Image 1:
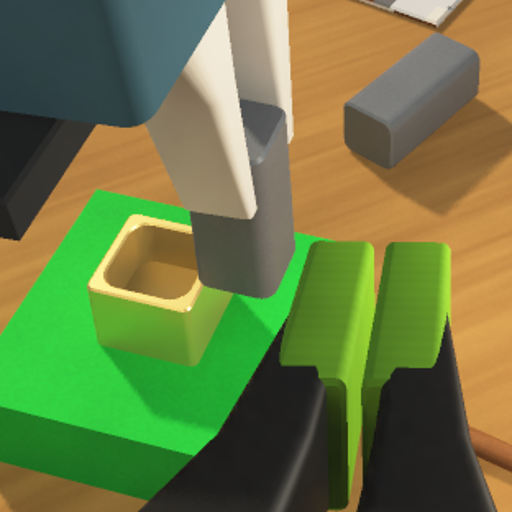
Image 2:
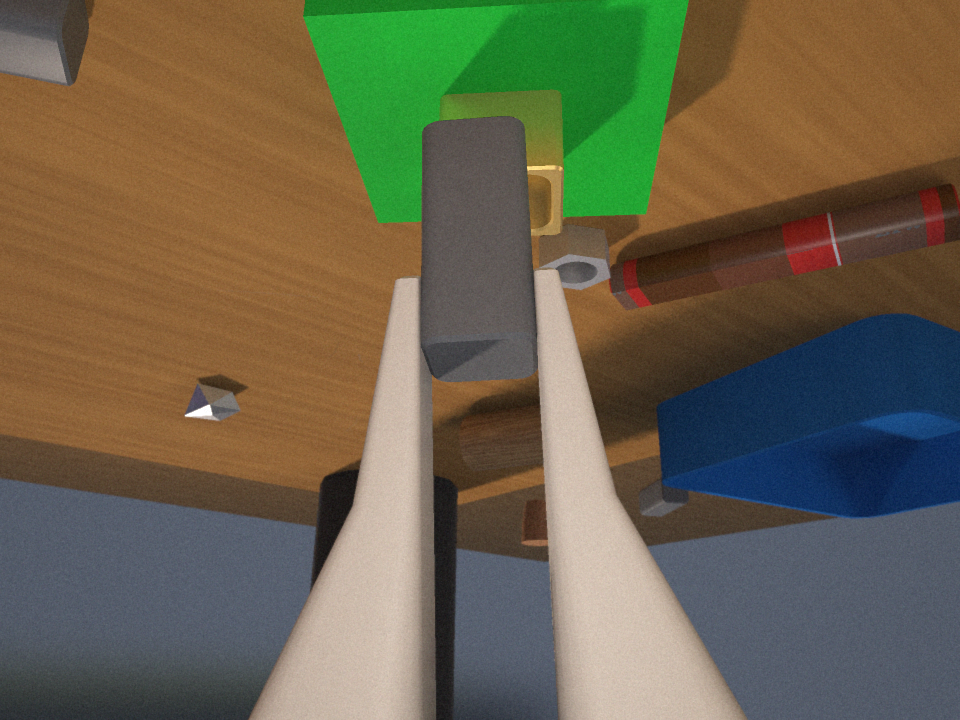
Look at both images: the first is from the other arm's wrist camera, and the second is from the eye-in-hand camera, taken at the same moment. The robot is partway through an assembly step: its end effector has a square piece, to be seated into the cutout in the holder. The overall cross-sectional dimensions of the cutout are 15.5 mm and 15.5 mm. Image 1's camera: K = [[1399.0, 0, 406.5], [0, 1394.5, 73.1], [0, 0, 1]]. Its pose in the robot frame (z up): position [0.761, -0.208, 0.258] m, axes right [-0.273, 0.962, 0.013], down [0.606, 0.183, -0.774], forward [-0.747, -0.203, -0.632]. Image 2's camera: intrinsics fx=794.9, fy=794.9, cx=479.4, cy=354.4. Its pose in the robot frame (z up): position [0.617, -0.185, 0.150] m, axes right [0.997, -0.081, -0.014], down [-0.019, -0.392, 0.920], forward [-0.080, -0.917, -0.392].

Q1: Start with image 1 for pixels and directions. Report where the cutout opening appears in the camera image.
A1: x=158, y=259
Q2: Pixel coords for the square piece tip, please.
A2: x=247, y=264
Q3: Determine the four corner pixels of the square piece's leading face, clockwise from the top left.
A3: x=226, y=230, x=295, y=245, x=270, y=300, x=198, y=284
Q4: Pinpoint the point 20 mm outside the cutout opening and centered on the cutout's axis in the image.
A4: x=146, y=176
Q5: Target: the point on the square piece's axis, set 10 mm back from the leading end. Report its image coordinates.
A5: x=243, y=225
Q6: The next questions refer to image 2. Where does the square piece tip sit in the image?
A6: x=475, y=148
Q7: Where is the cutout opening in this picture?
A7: x=502, y=206
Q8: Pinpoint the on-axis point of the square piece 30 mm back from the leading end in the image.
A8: x=481, y=340
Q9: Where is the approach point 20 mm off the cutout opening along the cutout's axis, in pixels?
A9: x=502, y=318
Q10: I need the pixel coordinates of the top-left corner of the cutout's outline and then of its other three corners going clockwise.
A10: x=449, y=179, x=551, y=175, x=551, y=230, x=459, y=233
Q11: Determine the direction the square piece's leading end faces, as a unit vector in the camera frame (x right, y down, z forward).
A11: [-0.02, -0.92, 0.40]
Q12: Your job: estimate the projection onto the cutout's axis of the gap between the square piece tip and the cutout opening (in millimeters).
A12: 0.4 mm
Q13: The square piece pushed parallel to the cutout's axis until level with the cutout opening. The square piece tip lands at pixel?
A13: x=475, y=146
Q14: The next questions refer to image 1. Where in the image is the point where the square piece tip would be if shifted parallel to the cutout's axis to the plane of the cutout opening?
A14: x=247, y=266
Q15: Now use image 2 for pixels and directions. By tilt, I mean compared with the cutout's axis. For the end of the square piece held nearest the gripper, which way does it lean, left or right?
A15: right
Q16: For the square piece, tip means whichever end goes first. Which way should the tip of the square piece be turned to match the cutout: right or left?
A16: Right
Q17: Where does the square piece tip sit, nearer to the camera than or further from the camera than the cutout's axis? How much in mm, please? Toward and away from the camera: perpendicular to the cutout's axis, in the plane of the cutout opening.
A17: nearer, 15.1 mm
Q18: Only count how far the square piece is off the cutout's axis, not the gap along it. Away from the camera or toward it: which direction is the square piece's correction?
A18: Away from the camera.
